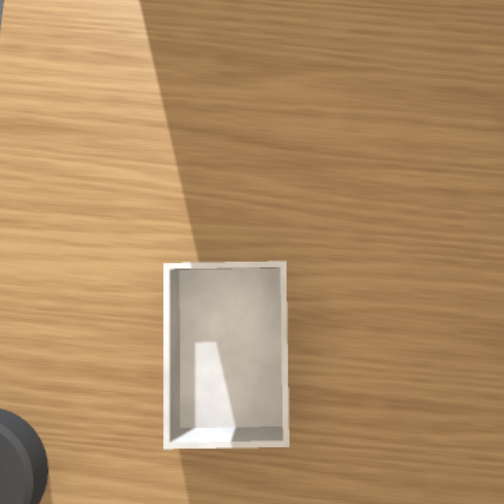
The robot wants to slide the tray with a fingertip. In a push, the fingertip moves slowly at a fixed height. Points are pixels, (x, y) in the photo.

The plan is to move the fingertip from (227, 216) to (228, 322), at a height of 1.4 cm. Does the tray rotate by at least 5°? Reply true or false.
false
